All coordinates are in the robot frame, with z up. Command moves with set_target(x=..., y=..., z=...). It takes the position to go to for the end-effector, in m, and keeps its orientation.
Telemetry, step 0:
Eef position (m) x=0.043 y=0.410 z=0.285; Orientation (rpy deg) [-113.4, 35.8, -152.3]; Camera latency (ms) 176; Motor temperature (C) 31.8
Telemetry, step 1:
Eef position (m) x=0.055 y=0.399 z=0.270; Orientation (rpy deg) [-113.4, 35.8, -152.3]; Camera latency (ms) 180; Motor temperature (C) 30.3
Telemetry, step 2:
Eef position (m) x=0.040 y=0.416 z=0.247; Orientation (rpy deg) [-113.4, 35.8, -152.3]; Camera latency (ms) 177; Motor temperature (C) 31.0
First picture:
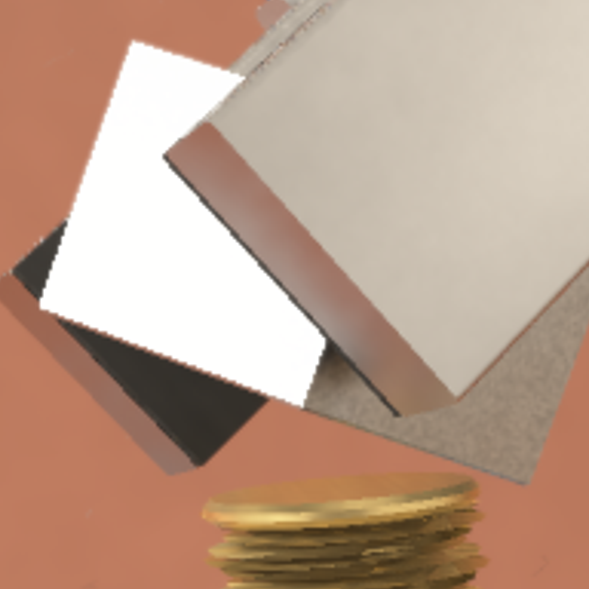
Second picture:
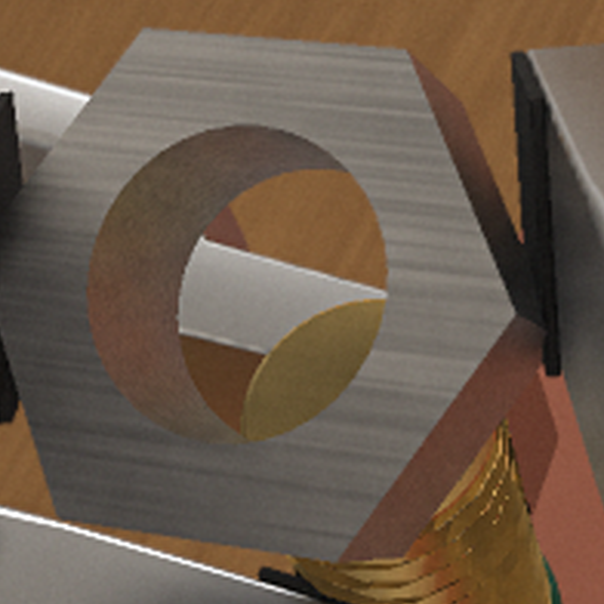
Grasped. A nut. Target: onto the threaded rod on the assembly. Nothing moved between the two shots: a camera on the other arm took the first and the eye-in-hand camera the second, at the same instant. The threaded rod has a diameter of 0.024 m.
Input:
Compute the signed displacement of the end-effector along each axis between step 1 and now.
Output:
x=-0.015 y=0.017 z=-0.023
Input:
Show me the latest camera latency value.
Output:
177 ms
